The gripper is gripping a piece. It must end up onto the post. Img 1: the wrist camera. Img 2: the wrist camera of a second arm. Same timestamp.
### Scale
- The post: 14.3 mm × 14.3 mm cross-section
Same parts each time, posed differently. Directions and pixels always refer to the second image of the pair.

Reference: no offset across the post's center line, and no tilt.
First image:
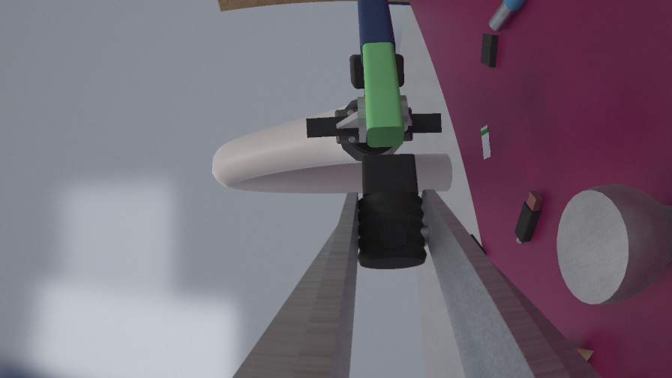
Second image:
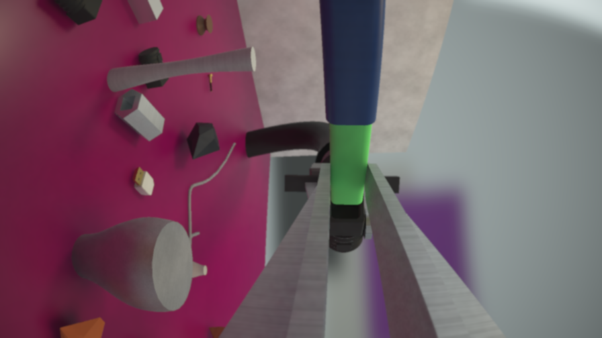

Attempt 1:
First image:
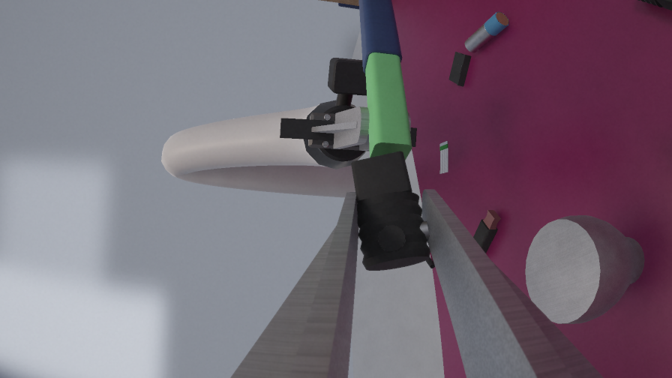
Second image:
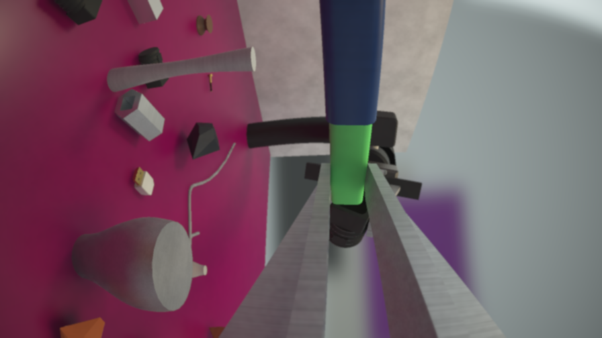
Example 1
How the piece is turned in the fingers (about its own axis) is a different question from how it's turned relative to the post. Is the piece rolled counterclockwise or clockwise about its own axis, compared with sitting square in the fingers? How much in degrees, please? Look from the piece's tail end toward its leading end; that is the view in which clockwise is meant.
counterclockwise, 8°

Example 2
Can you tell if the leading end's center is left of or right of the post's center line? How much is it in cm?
right, 0.45 cm

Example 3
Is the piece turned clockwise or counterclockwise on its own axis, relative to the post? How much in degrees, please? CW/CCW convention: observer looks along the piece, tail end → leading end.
counterclockwise, 20°

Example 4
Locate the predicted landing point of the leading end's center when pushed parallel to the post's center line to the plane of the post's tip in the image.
[356, 190]
